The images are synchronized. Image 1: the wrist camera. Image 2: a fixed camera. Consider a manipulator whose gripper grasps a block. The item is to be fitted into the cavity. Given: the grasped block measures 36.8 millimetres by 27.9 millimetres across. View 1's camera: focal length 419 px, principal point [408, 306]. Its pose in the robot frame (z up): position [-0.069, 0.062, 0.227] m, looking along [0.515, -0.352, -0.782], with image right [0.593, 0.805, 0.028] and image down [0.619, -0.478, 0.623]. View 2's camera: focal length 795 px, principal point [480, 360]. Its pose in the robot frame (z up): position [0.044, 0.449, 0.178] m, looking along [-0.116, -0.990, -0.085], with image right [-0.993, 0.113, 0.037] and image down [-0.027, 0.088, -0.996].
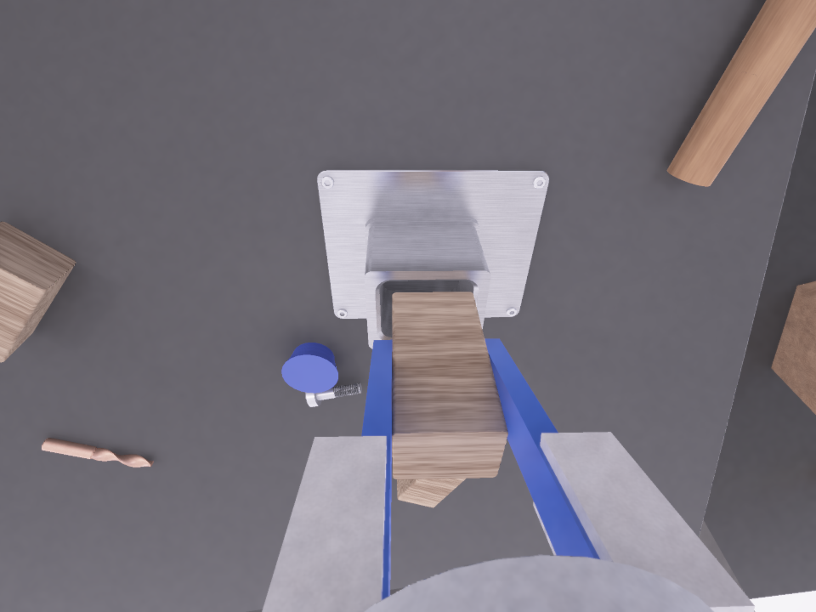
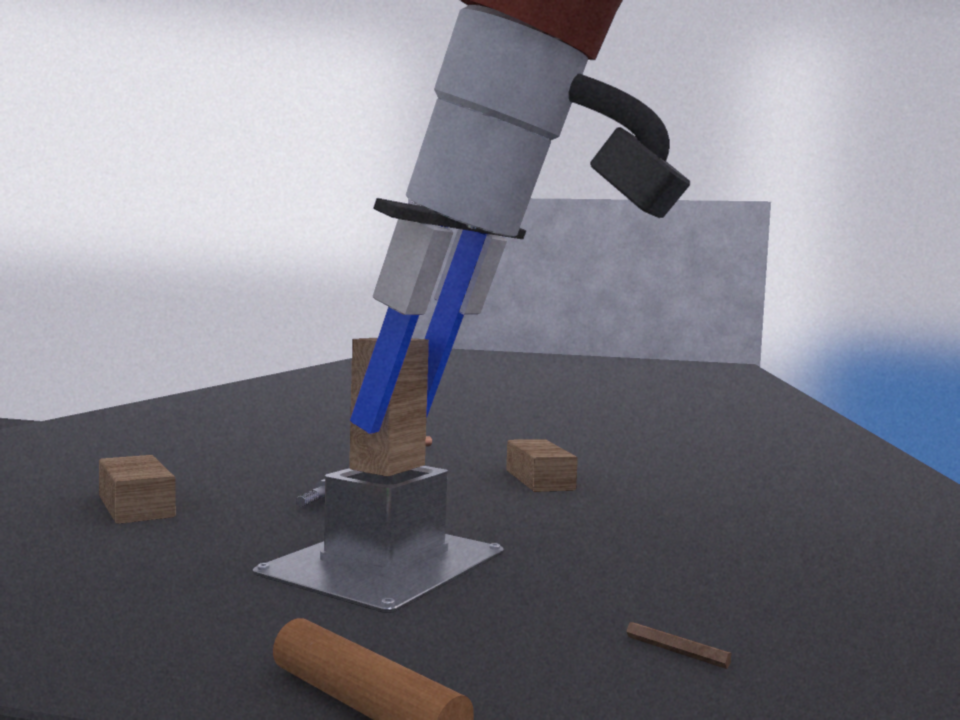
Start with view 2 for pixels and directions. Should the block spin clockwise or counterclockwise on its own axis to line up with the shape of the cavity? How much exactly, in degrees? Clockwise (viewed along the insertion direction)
0 degrees

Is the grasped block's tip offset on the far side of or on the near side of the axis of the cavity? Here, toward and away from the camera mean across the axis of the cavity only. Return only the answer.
near side

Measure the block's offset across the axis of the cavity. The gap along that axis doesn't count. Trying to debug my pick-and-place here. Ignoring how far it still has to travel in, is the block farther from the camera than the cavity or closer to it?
Closer
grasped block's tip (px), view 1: [431, 315]
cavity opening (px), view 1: [426, 312]
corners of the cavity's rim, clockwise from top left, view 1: [379, 283], [475, 282], [468, 339], [381, 340]
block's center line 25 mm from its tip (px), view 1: [436, 353]
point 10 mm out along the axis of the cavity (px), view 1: [427, 326]
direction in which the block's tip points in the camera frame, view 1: [-0.03, -0.62, 0.78]
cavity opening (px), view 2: [387, 472]
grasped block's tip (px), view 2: [387, 467]
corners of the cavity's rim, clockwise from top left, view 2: [339, 475], [386, 462], [434, 470], [389, 484]
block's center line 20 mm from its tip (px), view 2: [388, 432]
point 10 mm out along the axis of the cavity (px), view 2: [388, 455]
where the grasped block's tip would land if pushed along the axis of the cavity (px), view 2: [387, 473]
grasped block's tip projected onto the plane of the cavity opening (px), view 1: [431, 310]

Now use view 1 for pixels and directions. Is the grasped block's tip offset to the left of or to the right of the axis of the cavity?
right
